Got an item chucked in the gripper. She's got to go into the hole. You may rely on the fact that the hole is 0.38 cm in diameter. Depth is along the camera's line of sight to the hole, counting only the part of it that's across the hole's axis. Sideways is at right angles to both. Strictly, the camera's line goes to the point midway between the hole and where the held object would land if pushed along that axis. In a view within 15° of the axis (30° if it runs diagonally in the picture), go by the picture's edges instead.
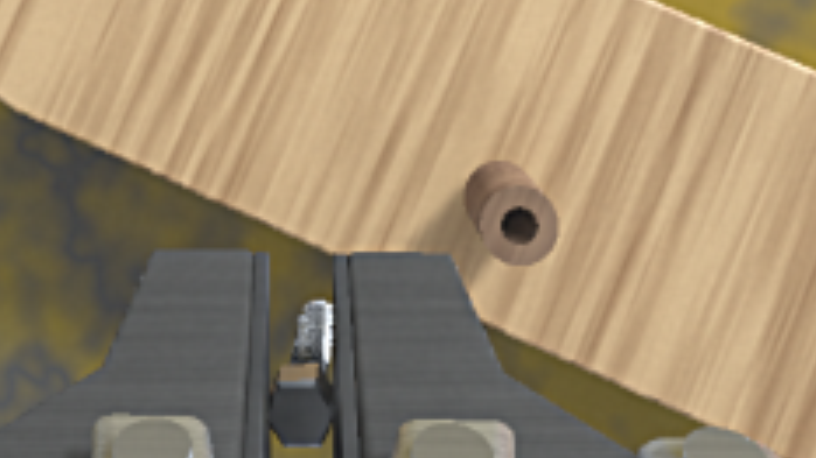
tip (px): (318, 317)
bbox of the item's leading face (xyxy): [300, 299, 335, 335]
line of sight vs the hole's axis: 18°
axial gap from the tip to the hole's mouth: 20 mm
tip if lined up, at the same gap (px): (563, 290)
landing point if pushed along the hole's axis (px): (312, 249)

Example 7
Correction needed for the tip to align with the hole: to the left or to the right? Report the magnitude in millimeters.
20 mm right

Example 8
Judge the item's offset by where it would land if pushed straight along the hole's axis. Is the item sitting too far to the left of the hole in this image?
Yes

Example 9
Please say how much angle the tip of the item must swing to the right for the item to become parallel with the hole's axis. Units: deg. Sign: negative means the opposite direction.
-6

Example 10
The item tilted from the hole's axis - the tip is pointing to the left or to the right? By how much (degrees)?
6° right
